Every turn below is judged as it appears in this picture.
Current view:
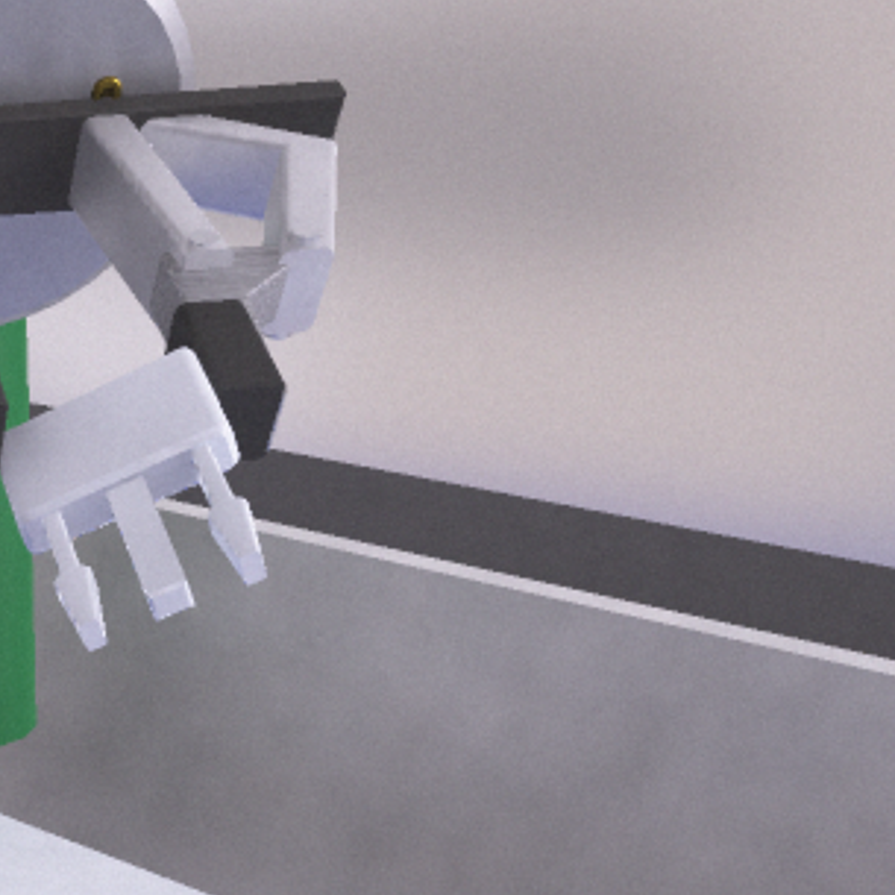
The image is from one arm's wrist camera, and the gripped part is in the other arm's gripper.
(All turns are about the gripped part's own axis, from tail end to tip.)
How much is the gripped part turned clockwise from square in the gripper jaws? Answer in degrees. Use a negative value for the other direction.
-26
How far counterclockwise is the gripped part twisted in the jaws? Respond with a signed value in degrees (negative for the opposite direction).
26
